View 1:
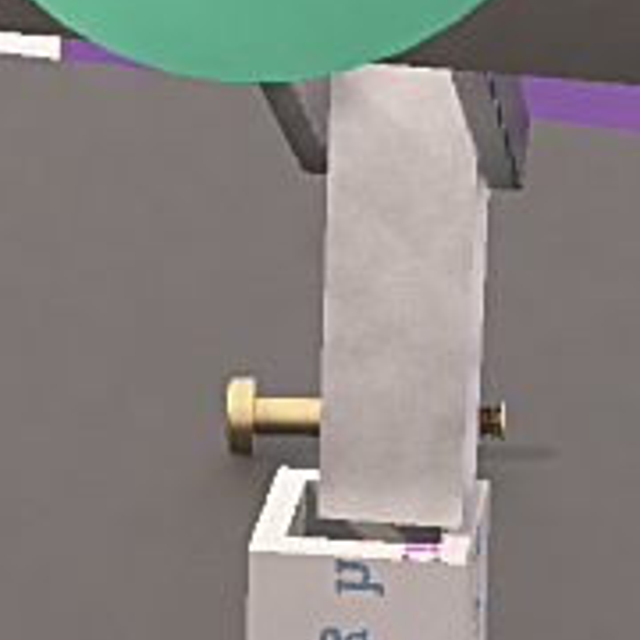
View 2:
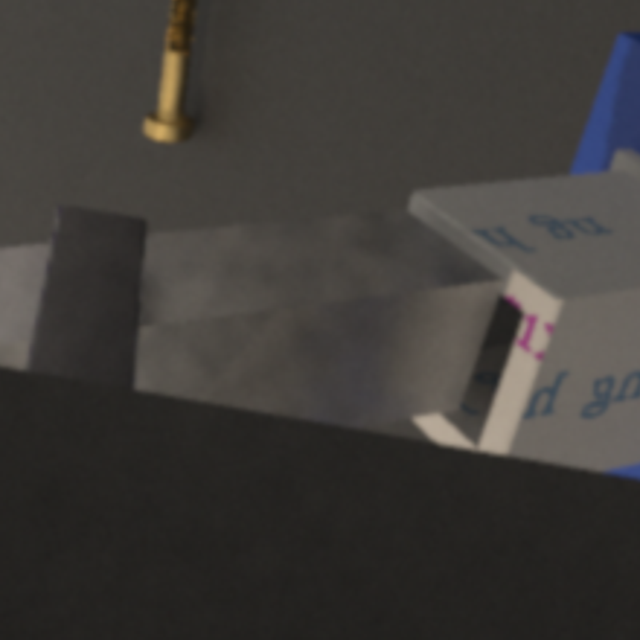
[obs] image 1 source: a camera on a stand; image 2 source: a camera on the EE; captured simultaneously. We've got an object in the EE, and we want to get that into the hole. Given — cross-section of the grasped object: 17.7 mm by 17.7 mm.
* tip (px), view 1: (397, 494)
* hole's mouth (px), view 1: (370, 512)
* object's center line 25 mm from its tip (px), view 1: (404, 307)
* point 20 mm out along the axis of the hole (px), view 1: (373, 361)
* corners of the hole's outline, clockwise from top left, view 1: (305, 479), (455, 489), (438, 546), (284, 536)
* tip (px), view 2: (432, 308)
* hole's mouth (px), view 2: (449, 339)
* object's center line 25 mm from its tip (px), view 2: (258, 332)
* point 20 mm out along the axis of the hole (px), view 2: (310, 361)
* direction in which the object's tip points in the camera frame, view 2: [0.91, -0.12, 0.41]
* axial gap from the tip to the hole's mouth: 0.001 m
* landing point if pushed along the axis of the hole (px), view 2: (442, 307)
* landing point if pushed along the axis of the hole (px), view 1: (397, 505)
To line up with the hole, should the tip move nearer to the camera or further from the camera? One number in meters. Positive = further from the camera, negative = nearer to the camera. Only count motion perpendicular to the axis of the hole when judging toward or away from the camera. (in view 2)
0.000
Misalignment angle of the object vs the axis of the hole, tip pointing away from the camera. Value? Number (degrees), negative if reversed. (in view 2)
1
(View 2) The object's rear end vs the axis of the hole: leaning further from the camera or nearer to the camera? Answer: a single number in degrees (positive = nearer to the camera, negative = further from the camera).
1
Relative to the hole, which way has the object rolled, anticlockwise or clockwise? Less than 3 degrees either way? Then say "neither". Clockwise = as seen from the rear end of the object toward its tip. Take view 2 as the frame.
neither
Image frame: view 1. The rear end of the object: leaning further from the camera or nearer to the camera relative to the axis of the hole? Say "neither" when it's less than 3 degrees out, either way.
neither
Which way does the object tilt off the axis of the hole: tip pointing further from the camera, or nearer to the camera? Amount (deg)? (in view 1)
further, 1 degree
